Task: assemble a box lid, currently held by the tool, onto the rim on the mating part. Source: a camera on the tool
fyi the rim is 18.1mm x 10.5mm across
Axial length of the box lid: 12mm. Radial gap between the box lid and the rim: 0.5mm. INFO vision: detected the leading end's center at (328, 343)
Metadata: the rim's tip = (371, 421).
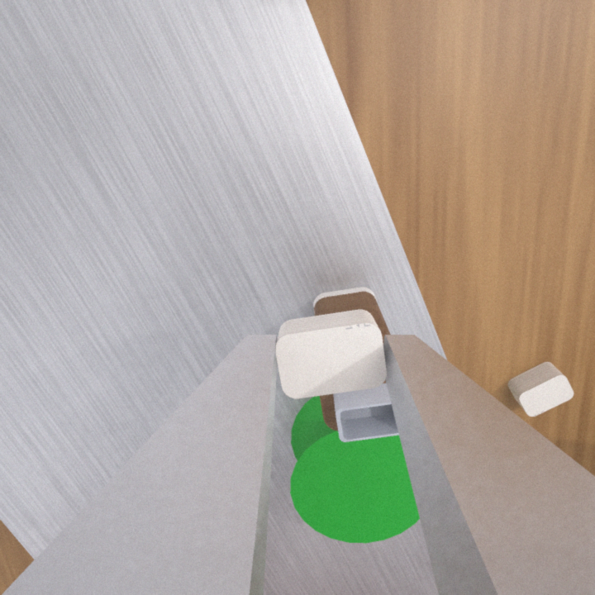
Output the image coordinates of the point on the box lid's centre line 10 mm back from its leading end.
(330, 357)
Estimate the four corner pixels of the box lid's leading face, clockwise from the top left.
(277, 321), (371, 307), (379, 365), (287, 378)
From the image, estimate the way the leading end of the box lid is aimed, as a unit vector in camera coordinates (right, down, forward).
[0.03, -0.19, 0.98]
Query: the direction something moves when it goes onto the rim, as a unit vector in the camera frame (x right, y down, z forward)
[0.01, -0.34, 0.94]
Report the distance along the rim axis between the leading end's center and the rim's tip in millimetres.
11.3 mm
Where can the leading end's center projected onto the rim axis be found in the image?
(377, 449)
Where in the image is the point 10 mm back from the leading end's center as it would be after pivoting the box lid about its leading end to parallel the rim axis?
(331, 364)
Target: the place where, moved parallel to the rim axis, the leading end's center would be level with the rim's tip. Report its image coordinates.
(326, 323)
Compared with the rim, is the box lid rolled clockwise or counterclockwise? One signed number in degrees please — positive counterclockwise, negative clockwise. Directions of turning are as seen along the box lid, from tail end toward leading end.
-0.1
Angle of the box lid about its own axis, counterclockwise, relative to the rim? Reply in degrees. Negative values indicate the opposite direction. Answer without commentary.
-0.1
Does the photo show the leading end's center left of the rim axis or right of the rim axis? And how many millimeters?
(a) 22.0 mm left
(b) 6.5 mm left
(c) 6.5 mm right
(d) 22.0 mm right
b
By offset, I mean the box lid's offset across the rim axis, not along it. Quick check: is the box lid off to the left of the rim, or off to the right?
It's off to the left.
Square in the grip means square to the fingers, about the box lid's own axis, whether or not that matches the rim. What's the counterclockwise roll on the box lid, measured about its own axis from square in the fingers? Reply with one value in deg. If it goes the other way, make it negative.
9.2
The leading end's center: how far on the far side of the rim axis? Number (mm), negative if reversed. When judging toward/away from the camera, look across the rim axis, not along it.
-30.2
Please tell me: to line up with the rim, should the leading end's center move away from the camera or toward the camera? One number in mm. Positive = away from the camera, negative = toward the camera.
30.2
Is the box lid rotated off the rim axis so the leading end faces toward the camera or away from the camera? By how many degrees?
away, 8.5°
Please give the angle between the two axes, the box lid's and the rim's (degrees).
8.5°
